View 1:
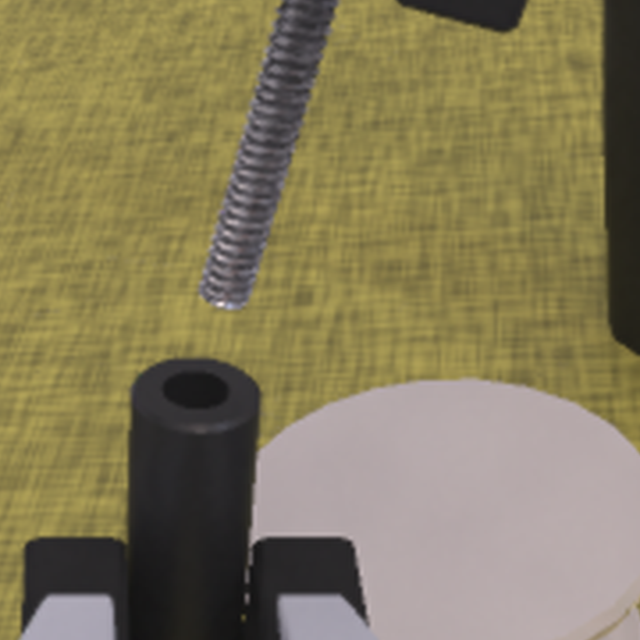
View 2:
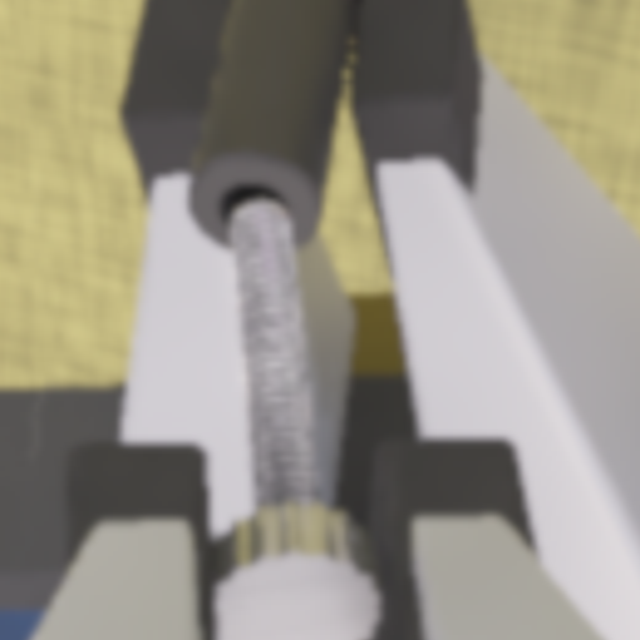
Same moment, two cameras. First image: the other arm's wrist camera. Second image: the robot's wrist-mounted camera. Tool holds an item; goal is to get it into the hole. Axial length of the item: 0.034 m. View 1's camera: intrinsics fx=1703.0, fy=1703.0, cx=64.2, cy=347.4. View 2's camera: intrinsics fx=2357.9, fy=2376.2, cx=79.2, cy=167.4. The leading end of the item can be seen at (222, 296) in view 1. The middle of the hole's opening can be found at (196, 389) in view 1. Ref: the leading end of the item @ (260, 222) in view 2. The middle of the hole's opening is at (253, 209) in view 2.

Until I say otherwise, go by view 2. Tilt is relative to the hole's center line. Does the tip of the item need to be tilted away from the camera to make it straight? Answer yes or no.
no
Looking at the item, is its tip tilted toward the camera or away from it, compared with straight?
away
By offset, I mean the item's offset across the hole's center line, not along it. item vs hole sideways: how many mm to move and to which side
1 mm, left
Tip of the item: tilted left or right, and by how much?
Left by 10.5°
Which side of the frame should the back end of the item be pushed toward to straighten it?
Left
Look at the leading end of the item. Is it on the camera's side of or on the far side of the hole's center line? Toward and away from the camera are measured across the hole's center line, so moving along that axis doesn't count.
Camera's side
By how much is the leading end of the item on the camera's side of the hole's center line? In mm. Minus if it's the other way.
4
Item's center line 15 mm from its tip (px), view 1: (276, 115)
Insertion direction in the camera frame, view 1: [0.00, 0.84, 0.55]
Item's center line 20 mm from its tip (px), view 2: (279, 437)
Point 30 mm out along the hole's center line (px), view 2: (187, 538)
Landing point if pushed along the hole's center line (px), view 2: (271, 166)
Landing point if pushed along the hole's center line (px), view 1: (218, 361)
